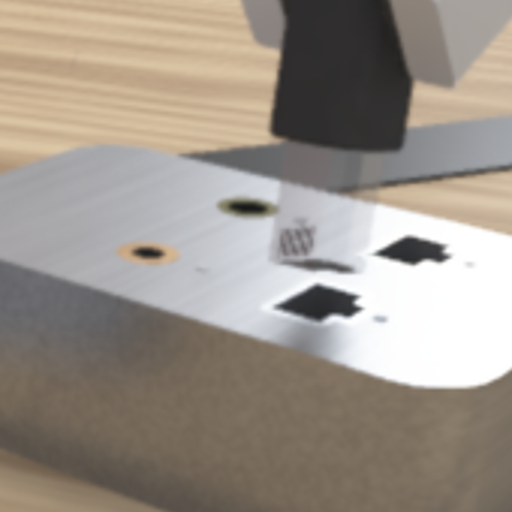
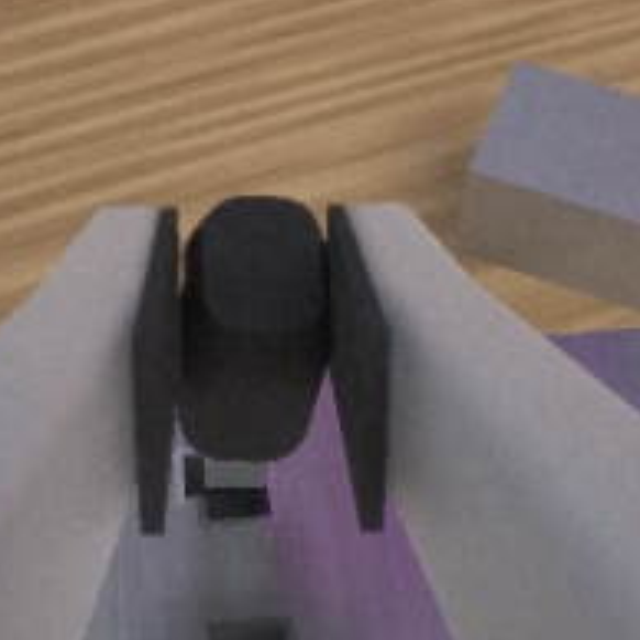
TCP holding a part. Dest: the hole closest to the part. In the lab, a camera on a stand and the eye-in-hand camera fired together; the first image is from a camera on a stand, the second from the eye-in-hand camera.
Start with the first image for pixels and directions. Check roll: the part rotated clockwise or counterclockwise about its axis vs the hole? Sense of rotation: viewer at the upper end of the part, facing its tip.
Clockwise
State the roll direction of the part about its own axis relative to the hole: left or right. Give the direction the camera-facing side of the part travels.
Left
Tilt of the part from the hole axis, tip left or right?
Left
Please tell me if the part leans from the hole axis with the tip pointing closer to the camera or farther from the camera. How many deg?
12° closer
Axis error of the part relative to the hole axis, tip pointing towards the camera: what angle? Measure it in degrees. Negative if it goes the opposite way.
+12
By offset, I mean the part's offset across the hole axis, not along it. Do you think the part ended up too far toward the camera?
Yes
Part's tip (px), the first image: [316, 265]
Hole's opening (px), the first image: [318, 302]
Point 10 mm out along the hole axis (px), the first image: [326, 226]
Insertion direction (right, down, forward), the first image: [-0.04, 0.93, 0.37]
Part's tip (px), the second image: [234, 438]
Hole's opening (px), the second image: [234, 472]
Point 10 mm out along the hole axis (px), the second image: [233, 422]
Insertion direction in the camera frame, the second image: [0.01, 0.66, 0.75]
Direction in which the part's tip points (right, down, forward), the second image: [-0.05, 0.49, 0.87]
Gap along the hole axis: 5.2 mm
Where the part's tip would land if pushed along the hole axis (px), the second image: [235, 463]
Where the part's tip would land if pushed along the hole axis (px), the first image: [312, 304]
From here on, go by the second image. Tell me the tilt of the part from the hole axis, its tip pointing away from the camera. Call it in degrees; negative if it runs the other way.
+12
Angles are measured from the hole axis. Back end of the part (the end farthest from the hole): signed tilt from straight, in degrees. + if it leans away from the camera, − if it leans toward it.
-12°
